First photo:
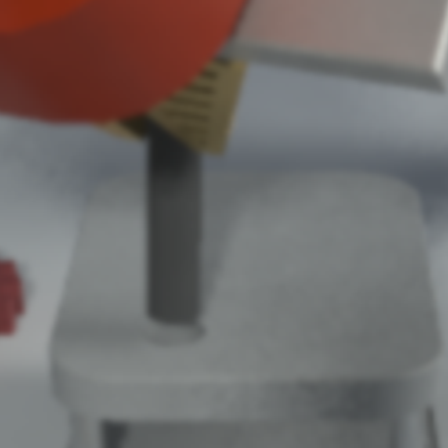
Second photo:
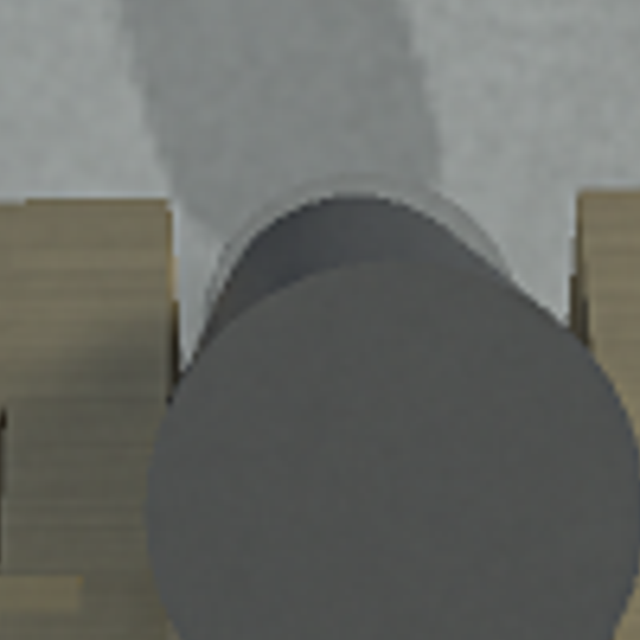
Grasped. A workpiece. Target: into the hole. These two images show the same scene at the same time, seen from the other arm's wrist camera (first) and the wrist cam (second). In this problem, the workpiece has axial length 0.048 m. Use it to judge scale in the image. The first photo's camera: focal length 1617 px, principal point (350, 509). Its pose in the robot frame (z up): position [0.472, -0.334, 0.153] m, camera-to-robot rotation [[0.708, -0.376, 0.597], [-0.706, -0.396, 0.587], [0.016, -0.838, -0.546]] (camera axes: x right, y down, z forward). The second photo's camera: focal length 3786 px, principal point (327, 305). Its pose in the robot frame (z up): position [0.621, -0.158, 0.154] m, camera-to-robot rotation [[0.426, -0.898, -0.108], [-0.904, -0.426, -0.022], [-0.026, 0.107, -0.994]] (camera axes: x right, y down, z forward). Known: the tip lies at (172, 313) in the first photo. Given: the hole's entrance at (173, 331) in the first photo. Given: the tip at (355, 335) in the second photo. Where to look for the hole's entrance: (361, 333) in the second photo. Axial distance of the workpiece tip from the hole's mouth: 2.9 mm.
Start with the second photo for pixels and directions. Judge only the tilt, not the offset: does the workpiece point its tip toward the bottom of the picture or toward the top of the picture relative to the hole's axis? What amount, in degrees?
3.2° down

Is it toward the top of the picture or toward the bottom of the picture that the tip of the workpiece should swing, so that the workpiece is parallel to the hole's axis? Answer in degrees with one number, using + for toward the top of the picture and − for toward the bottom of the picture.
3.2

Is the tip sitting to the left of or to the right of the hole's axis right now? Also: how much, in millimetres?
0 mm
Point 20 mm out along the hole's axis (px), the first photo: (167, 206)
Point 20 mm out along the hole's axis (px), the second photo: (346, 426)
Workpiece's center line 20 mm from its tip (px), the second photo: (366, 384)
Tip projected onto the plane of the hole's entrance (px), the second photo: (356, 323)
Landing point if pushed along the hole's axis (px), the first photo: (173, 330)
